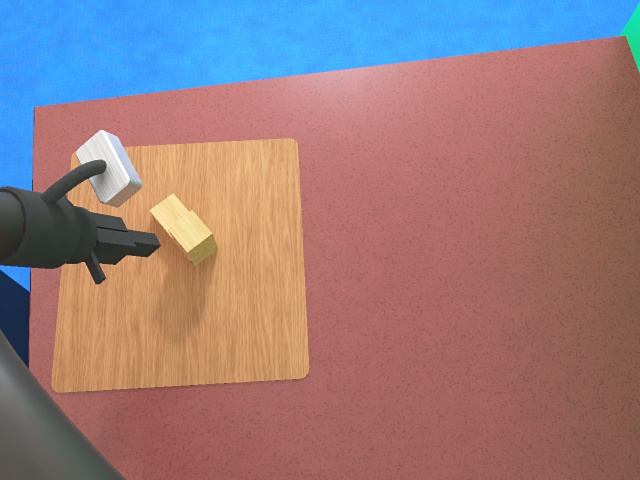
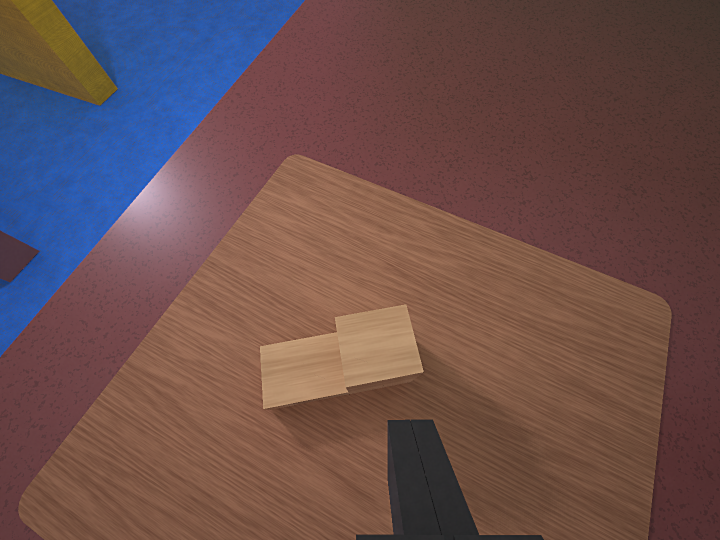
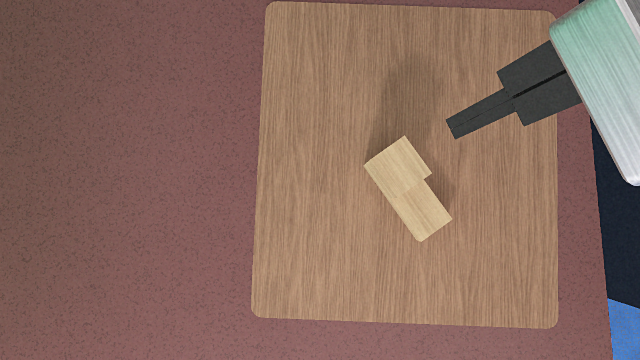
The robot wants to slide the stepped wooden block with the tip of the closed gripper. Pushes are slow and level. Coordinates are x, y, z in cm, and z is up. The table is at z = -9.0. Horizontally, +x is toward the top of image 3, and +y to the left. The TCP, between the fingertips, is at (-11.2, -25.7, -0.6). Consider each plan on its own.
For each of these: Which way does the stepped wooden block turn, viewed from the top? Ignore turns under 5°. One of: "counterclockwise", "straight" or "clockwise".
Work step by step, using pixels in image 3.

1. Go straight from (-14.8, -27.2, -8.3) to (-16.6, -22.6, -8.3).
Center of mass: (402, 181)
Path: (443, 178) to (399, 196)
Looking along the push, its line passes 1.3 cm left of the center of mass.
Pushing on the left turns it clockwise.
Answer: clockwise

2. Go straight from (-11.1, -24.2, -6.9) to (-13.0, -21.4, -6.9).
Center of mass: (402, 181)
Path: (417, 139) to (389, 159)
Looking along the push, its line passes 2.5 cm right of the center of mass.
Pushing on the right turns it counterclockwise.
Answer: counterclockwise

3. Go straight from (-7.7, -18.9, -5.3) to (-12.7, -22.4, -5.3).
Center of mass: (402, 181)
Path: (365, 100) to (403, 153)
Looking along the push, its line passes 1.2 cm left of the center of mass.
Pushing on the left turns it clockwise.
Answer: clockwise
